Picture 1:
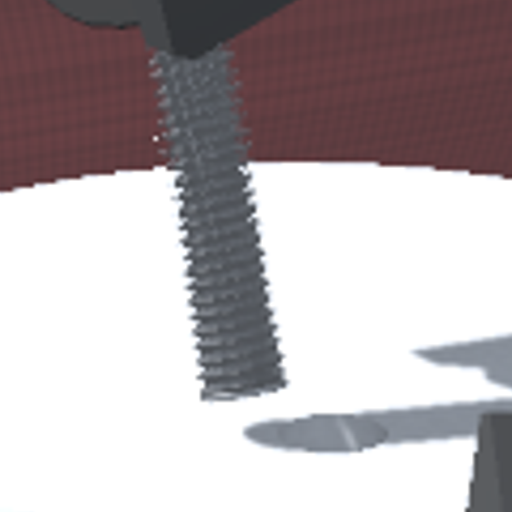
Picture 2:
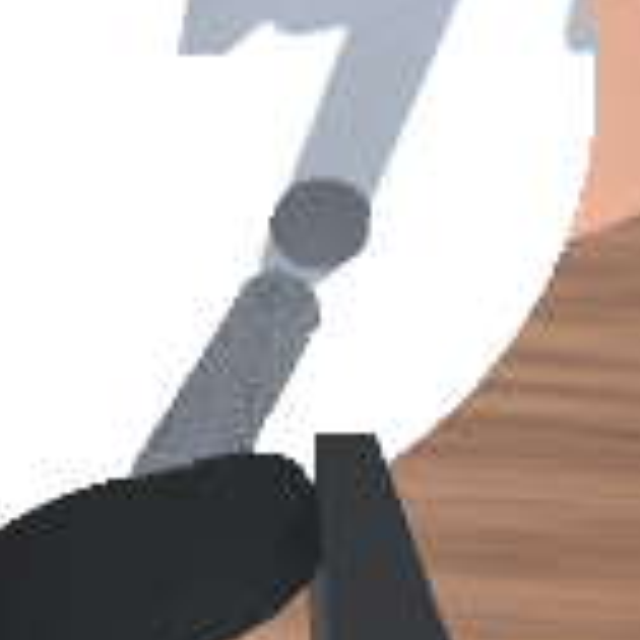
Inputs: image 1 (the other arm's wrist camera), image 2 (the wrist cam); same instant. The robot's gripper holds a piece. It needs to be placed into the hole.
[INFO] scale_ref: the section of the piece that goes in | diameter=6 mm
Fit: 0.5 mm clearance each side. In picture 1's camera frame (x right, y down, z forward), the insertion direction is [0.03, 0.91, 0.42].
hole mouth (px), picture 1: (332, 433)
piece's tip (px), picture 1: (245, 393)
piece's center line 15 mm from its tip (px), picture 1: (207, 160)
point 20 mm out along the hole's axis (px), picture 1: (337, 133)
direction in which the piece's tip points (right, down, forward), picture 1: [0.17, 0.97, 0.16]
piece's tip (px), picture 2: (280, 307)
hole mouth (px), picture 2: (321, 224)
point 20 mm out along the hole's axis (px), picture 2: (340, 371)
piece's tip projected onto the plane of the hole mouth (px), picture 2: (279, 287)
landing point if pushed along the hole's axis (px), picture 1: (244, 435)
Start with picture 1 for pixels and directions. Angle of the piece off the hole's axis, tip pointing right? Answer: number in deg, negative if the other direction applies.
9
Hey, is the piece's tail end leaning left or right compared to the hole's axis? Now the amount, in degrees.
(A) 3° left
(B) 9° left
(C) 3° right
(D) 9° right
B
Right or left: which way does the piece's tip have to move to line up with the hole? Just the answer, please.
right
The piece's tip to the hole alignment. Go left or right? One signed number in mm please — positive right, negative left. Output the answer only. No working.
6
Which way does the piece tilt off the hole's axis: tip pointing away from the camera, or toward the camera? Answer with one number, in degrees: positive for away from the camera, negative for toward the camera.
-15
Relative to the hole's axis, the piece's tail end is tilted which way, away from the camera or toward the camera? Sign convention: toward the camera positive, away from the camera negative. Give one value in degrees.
-15
